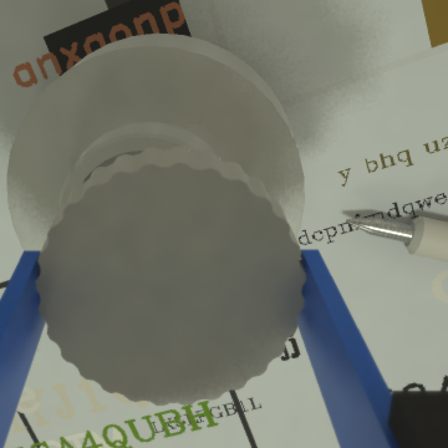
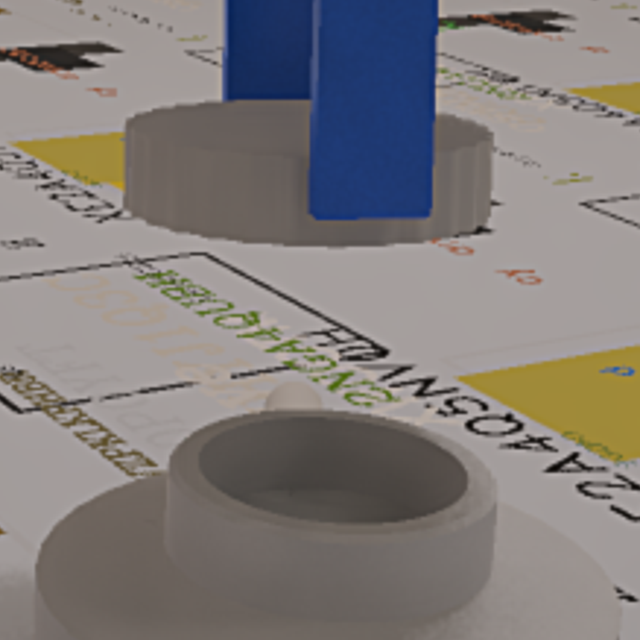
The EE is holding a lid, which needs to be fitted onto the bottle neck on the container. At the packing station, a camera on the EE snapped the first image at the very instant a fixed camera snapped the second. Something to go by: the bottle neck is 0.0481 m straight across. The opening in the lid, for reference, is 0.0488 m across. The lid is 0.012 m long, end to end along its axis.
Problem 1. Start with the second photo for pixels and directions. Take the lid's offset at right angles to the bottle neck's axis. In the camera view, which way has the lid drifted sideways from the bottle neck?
To the left
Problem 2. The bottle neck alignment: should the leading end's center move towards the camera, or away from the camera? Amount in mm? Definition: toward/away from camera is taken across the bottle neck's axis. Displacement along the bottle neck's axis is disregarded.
8.0 mm towards
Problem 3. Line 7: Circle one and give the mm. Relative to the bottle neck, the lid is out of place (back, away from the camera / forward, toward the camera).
Back, away from the camera, 8.0 mm
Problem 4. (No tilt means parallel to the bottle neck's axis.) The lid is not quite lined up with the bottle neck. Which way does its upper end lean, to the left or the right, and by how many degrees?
To the left, 2°
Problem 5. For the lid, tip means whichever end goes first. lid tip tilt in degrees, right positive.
2
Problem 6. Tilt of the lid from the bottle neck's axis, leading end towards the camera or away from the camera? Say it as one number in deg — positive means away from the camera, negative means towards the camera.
-4
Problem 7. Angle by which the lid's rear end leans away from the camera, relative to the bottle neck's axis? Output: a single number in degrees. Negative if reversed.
4
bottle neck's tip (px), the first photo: [145, 223]
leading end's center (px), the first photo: [169, 269]
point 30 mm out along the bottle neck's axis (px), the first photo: [130, 271]
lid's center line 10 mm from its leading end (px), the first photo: [169, 289]
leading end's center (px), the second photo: [305, 208]
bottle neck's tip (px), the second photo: [332, 467]
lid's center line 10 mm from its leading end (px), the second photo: [307, 140]
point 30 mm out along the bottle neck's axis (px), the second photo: [345, 269]
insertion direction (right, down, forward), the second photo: [-0.04, 0.98, 0.21]
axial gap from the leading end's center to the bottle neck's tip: 36.4 mm
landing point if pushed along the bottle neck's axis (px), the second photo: [291, 443]
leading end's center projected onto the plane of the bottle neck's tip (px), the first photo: [181, 210]
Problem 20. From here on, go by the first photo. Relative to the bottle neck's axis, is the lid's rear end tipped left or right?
right
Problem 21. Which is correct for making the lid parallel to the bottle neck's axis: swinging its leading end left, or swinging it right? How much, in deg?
4° right
